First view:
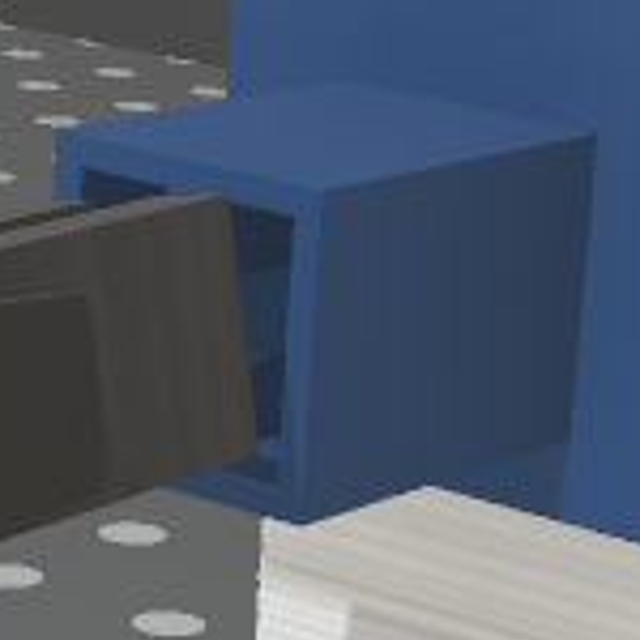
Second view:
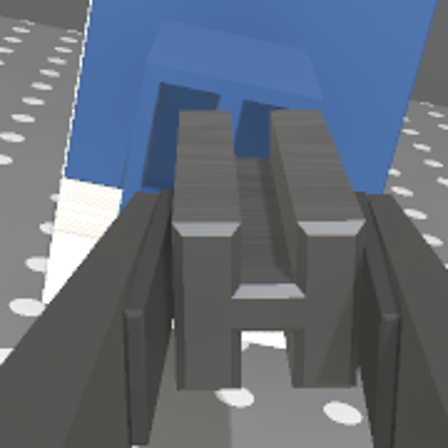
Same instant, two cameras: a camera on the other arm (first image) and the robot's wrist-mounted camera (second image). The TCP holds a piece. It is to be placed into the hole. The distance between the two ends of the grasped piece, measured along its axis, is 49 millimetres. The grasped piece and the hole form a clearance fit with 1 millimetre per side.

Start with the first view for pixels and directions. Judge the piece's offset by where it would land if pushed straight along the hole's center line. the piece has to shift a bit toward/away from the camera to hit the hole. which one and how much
away, 6 mm
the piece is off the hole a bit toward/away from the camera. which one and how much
toward, 6 mm
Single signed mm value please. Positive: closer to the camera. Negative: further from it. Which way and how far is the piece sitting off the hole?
6
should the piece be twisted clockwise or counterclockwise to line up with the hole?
clockwise
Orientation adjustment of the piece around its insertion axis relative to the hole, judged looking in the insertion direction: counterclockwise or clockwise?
clockwise
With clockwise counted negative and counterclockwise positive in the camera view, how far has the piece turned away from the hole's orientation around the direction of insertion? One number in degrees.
+12.2°
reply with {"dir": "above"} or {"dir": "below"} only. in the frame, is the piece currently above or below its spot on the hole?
{"dir": "above"}
